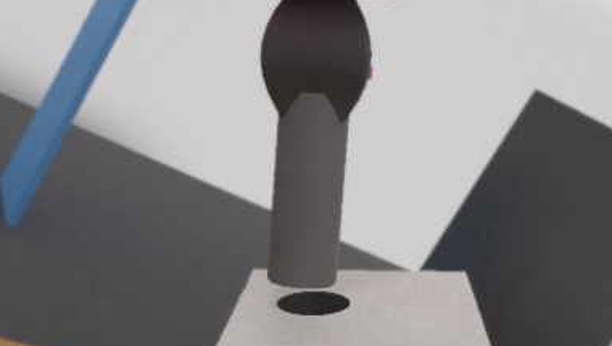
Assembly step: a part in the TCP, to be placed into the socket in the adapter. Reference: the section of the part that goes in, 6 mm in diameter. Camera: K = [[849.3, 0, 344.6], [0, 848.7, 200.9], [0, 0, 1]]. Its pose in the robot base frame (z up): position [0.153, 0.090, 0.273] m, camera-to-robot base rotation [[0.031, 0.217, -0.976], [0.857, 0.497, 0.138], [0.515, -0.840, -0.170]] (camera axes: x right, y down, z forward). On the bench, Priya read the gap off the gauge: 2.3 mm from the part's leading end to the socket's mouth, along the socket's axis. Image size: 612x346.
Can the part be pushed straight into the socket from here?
No. Swing the part's tail end 5° to the left and 5° toward the viewer, pivoting on its leading end. Shift the part 1.0 mm to the right and 0.9 mm away from the viewer. Then slide it straight in.
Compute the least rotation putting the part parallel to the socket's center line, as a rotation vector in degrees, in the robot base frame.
[5, 5, 3]
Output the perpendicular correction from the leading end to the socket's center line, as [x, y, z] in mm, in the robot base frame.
[-0.9, 0.9, 0.5]
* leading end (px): (301, 281)
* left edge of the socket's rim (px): (278, 303)
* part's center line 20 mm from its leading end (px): (318, 46)
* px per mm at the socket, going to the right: 11.4
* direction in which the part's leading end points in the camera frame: [-0.08, 0.99, 0.12]
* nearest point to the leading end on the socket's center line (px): (313, 277)
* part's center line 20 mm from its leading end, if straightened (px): (299, 45)
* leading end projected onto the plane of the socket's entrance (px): (301, 306)
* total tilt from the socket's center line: 7°
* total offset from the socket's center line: 1.4 mm
